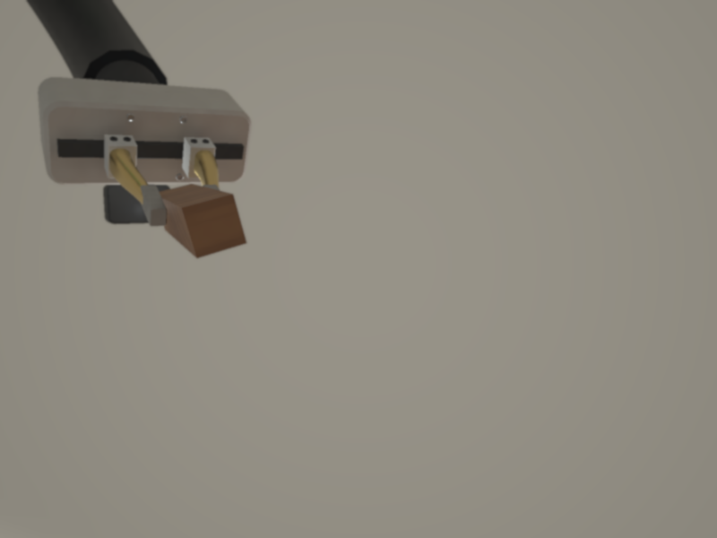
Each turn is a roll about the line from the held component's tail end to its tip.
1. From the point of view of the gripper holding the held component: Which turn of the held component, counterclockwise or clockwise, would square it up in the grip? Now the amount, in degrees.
counterclockwise, 14°

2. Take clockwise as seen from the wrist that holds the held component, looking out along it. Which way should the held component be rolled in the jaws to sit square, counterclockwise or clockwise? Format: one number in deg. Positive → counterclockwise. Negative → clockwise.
14

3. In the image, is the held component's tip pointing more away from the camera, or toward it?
toward
